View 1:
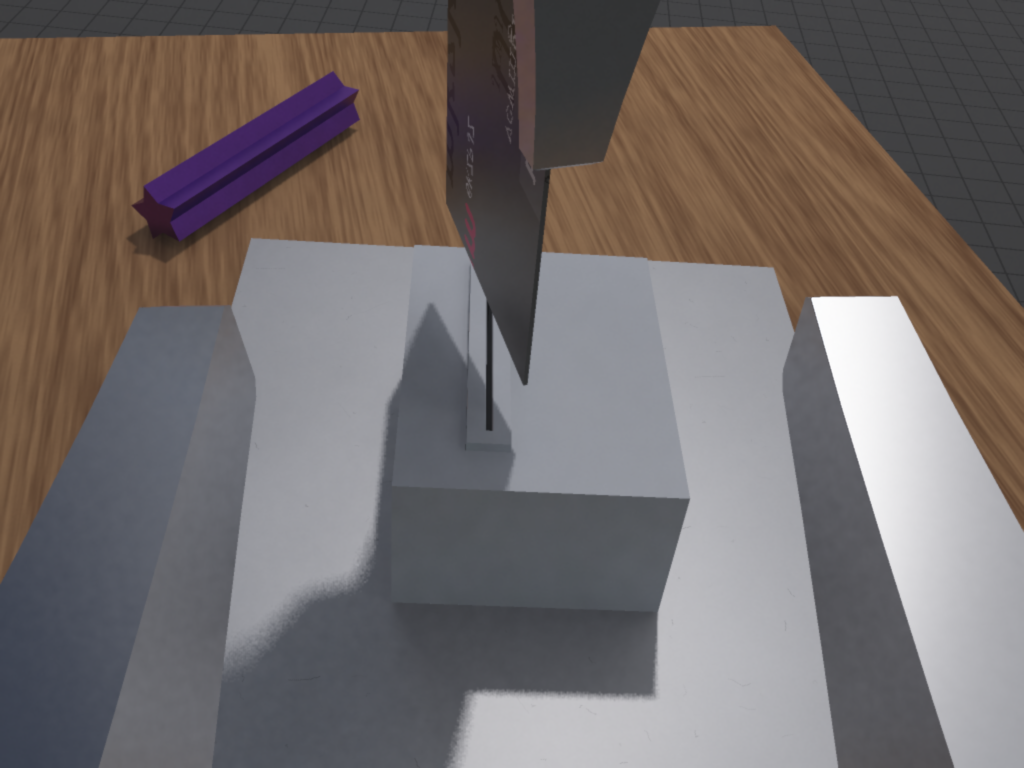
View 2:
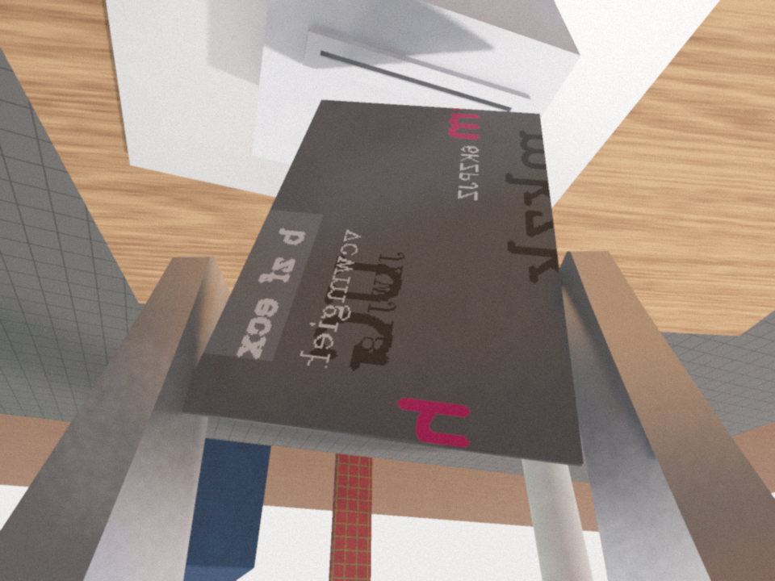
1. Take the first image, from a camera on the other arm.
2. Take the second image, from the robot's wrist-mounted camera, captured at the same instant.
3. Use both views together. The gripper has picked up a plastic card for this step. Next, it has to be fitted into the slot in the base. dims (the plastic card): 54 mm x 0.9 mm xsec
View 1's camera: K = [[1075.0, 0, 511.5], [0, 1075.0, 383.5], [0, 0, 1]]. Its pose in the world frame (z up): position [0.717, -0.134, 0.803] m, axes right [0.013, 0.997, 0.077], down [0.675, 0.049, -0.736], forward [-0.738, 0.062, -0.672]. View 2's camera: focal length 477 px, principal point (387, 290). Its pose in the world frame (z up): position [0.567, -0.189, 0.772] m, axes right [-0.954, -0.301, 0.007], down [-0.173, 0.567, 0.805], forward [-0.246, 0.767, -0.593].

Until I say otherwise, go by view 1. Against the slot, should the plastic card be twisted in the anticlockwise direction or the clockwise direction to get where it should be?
clockwise
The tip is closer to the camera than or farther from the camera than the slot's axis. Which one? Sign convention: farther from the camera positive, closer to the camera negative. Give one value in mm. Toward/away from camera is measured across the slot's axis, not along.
+0.4
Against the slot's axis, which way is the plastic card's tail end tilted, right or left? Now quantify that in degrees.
Left, 0.9 degrees
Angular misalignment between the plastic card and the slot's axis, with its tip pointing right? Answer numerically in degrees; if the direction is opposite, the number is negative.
+0.9
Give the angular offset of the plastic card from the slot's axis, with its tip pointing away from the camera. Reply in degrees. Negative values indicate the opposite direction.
+9.5
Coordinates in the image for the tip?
(483, 288)
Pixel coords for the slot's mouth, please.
(489, 341)
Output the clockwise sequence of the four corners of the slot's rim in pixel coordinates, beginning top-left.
(487, 270), (492, 270), (492, 426), (485, 426)
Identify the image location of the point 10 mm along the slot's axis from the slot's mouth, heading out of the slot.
(492, 306)
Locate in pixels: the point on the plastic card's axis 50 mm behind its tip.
(493, 90)
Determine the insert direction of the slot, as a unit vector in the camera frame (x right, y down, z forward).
[-0.08, 0.74, 0.67]
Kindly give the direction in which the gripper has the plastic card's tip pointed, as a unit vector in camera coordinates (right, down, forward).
[-0.06, 0.62, 0.79]
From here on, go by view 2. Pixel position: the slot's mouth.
(420, 83)
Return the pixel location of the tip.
(428, 107)
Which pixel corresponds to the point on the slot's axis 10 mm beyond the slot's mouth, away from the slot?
(422, 104)
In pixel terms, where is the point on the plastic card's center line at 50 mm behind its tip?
(404, 247)
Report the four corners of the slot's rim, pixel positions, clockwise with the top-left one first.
(324, 51), (508, 107), (506, 111), (323, 56)
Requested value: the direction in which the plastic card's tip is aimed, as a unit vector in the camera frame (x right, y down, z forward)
[0.14, -0.75, 0.64]
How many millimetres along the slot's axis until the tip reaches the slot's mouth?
14.2 mm
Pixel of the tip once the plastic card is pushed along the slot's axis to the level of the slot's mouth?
(425, 76)
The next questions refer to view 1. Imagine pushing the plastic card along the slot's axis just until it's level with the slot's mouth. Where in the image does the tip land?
(480, 339)
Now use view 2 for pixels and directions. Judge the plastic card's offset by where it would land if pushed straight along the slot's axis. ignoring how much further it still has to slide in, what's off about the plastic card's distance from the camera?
it's too close
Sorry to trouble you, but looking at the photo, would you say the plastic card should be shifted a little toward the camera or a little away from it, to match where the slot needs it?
away
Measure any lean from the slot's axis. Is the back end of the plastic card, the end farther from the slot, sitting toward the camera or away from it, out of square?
Toward the camera
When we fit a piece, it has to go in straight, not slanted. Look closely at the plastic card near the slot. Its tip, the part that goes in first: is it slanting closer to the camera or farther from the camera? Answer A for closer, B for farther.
B
